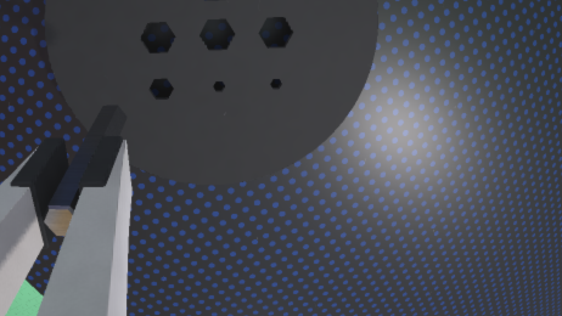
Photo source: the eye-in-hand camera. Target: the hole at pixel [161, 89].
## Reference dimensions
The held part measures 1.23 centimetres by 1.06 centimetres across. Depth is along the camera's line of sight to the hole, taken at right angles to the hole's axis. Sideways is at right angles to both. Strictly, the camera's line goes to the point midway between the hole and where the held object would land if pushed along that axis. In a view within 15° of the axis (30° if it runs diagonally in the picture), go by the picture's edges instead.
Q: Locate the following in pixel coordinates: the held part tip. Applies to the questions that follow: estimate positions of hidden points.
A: [112, 116]
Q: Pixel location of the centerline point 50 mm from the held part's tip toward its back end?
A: [79, 187]
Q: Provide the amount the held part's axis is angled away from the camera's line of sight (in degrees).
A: 28°
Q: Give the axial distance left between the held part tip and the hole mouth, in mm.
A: 54 mm
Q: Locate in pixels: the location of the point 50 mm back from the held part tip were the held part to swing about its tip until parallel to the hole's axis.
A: [83, 175]
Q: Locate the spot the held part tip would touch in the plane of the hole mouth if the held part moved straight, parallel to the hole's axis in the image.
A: [131, 80]
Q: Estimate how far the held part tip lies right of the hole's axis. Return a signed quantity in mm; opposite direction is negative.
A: -16
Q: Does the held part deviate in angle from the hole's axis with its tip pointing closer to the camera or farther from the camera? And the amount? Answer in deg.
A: closer, 5°
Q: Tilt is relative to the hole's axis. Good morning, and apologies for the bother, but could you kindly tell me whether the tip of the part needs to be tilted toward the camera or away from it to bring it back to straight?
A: Away
